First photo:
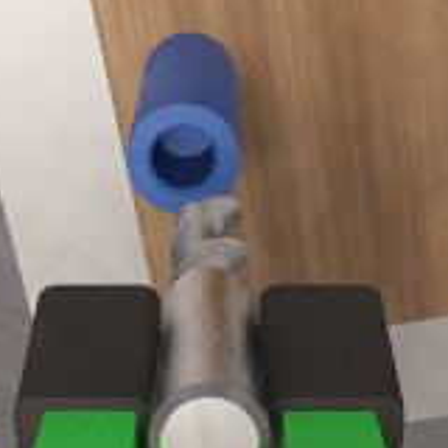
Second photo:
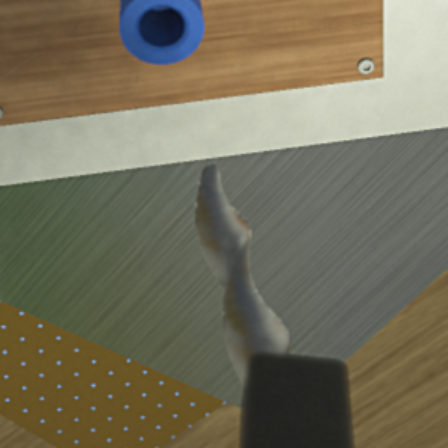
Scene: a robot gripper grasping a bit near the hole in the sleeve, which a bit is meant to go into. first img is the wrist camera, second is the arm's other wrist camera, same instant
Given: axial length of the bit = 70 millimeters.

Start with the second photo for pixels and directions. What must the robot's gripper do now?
Swing the bit's rear end 6.7° left, pivoting on its leading end. Move the bit 6 mm left and 5 mm towards the camera. Then slide it straight in.
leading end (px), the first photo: [209, 215]
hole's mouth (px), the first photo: [182, 160]
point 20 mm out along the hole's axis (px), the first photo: [179, 203]
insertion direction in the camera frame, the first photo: [0.01, -0.42, 0.91]
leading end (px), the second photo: [209, 183]
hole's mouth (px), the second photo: [162, 28]
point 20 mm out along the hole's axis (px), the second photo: [165, 81]
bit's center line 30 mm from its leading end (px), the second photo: [254, 331]
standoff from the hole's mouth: 44 mm
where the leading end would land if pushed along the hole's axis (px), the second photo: [192, 48]
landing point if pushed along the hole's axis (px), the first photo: [211, 117]
